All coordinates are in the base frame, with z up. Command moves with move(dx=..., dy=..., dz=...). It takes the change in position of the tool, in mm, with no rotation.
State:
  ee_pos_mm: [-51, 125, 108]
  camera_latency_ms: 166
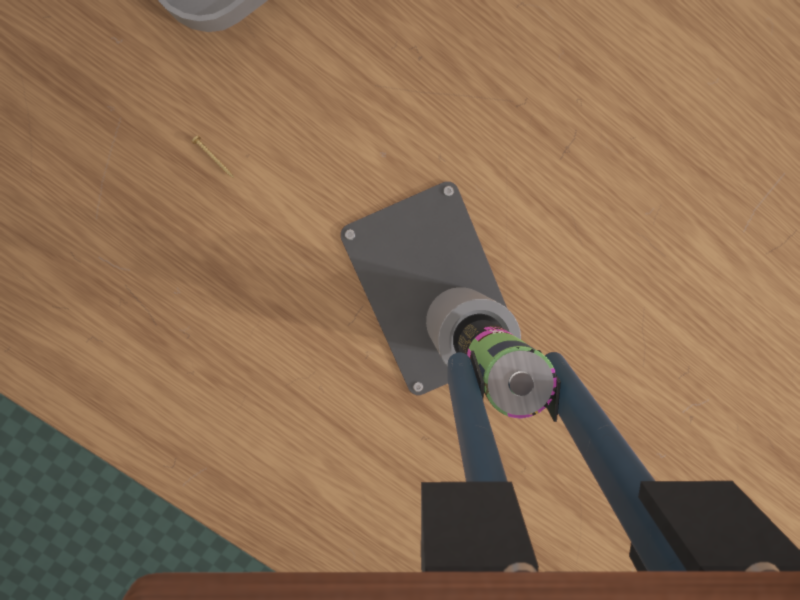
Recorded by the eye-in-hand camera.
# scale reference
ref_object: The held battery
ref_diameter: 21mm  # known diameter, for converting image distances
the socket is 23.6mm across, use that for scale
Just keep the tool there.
move(dx=0, dy=0, dz=0)
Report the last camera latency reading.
166 ms
